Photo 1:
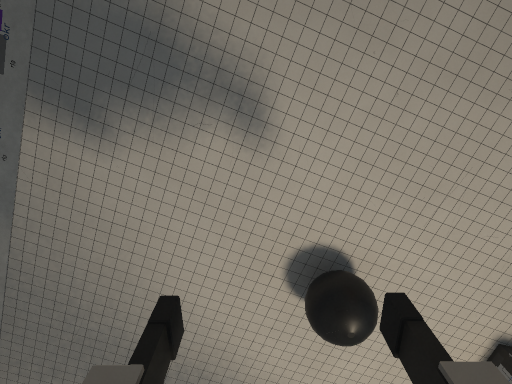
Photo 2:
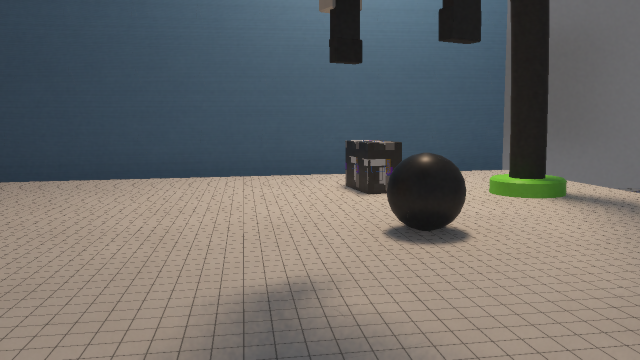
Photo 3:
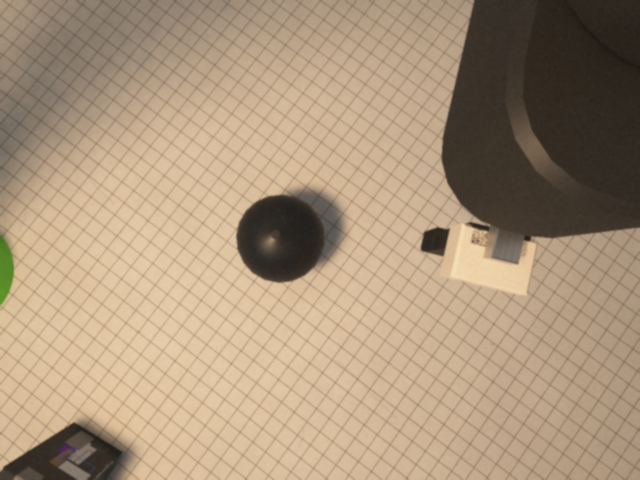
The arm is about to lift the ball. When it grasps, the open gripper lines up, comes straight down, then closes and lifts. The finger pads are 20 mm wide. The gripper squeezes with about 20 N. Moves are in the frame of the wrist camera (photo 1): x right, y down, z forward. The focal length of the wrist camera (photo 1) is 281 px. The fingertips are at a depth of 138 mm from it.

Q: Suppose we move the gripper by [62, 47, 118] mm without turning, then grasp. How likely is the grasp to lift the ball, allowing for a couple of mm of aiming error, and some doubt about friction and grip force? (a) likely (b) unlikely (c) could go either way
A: a

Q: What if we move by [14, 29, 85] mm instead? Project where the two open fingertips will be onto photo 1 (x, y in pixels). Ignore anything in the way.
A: [227, 303] and [351, 302]

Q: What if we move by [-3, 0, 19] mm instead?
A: [186, 299] and [361, 296]

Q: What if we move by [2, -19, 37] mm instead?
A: [200, 257] and [358, 255]

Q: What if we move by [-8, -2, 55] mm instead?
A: [191, 276] and [333, 274]

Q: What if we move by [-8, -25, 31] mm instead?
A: [182, 250] and [344, 247]

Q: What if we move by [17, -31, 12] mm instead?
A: [219, 246] and [402, 243]
